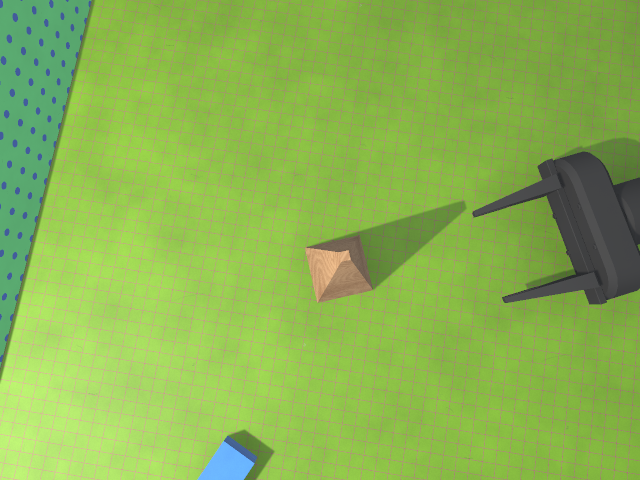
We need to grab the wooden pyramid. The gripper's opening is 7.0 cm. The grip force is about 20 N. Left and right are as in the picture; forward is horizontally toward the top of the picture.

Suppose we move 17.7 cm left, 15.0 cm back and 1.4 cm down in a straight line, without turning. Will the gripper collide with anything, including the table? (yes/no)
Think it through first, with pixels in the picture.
Path of the gripper's tip: (488, 256) to (275, 440)
Height above the table: 3.1 cm to 1.7 cm
After 5.8 cm, the body of the gripper hits the table at (545, 310).
Answer: yes
